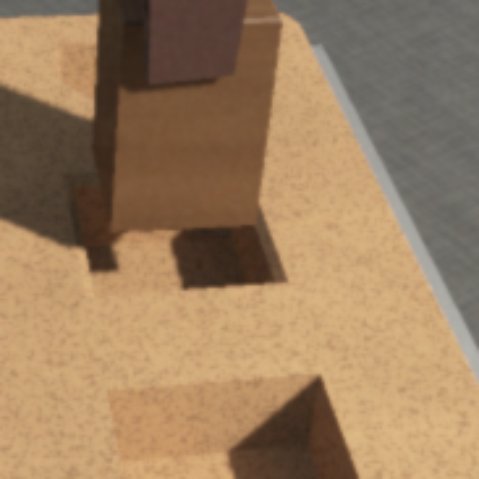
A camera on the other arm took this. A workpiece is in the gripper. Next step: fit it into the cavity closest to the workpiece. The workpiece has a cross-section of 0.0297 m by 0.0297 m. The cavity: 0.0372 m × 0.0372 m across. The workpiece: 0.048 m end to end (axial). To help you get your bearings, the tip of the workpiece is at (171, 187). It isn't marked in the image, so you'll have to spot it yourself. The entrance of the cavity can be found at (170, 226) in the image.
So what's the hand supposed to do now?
Move the workpiece 3 mm nearer to the camera. Then push it straight in.

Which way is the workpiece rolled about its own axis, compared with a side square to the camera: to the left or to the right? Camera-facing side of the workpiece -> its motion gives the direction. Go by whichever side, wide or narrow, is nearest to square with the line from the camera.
Right
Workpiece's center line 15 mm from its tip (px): (176, 128)
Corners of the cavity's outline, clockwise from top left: (72, 179), (238, 170), (277, 277), (94, 289)
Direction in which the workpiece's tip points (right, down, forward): [-0.06, 0.82, 0.57]
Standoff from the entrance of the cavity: 8 mm
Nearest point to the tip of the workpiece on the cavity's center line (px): (173, 196)
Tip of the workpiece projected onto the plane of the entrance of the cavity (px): (169, 217)
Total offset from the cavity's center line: 3 mm
